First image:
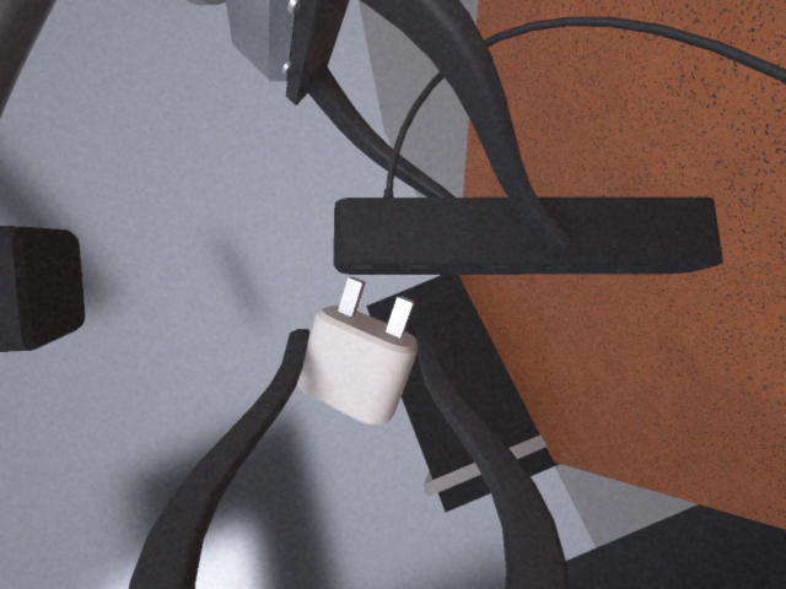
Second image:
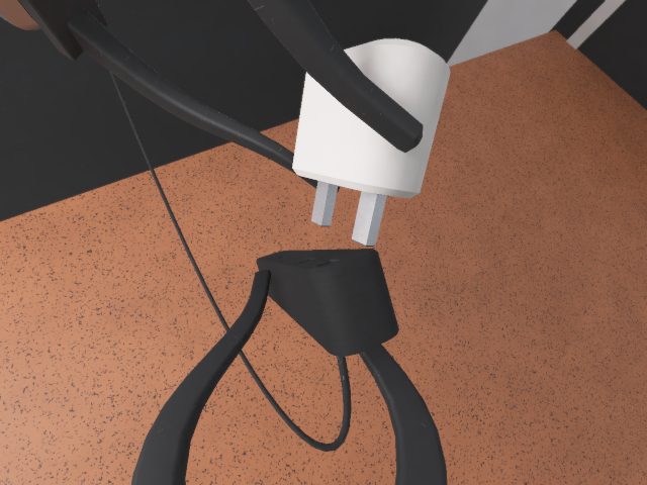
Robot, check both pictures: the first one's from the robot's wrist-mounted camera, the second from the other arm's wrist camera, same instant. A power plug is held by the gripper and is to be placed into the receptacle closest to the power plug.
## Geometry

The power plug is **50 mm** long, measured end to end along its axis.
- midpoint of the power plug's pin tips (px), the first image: [381, 288]
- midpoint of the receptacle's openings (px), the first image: [388, 267]
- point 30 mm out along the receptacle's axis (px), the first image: [389, 348]
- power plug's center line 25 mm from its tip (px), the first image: [362, 345]
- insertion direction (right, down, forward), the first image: [-0.01, -0.99, 0.15]
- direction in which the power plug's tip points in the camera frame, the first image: [0.31, -0.93, -0.20]
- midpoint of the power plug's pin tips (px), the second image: [339, 233]
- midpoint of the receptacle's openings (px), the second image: [314, 261]
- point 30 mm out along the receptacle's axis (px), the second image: [288, 171]
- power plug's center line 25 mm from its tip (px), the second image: [355, 154]
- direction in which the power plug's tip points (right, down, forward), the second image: [-0.17, 0.95, 0.24]
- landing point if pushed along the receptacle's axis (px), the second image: [345, 252]
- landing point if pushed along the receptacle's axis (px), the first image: [381, 272]

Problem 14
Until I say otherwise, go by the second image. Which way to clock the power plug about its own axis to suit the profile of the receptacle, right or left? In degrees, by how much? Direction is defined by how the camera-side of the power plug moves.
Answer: 16° left

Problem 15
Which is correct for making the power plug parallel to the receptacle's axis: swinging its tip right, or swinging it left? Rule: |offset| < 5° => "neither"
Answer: right

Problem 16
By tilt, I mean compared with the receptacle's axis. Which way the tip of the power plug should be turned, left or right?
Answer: It should be turned to the right.

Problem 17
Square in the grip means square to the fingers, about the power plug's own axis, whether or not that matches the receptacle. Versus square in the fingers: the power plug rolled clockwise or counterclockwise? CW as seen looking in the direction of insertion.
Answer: counterclockwise

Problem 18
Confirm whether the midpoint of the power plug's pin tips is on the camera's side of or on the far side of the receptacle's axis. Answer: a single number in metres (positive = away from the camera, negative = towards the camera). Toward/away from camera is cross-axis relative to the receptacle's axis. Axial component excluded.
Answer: 0.0005

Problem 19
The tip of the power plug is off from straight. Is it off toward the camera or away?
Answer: away

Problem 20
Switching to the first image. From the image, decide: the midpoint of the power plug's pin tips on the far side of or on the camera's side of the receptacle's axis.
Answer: far side
